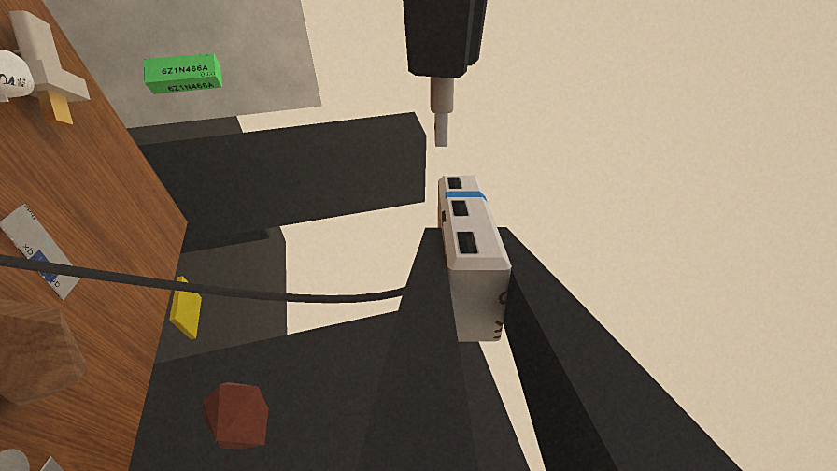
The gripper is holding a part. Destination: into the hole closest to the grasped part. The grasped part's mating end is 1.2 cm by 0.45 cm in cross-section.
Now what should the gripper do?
Tilt the part's back end 3 degrees towards the camera, pivoting on its tip. Shift the part 0.0059 m right and 0.0018 m away from the camera. Then guide it straight in.
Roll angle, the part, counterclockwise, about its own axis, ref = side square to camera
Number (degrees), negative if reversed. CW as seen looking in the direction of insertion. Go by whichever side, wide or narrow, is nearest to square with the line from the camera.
3
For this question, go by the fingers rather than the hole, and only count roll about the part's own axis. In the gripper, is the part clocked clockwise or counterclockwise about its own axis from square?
counterclockwise
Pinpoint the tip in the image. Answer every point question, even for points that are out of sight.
[440, 143]
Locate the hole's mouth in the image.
[454, 182]
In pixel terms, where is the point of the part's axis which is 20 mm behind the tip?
[441, 85]
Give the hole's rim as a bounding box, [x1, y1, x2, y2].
[447, 177, 462, 188]
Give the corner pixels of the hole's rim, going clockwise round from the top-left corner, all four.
[447, 177], [459, 177], [462, 188], [449, 188]
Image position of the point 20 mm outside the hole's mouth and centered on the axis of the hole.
[456, 133]
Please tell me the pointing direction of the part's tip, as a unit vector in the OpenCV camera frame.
[0.01, 0.88, 0.47]
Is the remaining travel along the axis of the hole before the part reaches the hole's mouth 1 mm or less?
no
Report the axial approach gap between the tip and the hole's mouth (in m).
0.0166 m
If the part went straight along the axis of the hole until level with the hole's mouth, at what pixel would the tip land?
[439, 184]
